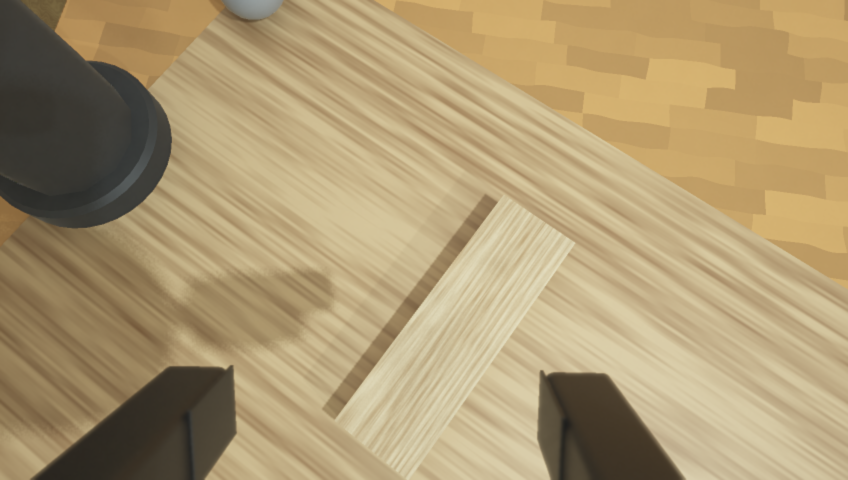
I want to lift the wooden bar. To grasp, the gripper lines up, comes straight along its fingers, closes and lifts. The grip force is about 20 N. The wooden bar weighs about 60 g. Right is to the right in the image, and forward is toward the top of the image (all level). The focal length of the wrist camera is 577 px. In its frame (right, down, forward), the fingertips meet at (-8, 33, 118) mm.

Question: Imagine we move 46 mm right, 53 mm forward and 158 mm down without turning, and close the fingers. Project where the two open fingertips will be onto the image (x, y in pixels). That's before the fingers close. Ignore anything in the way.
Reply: (445, 290) and (572, 292)

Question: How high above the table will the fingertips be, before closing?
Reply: 8 mm

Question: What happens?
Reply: A finger hits the wooden bar on the way in.
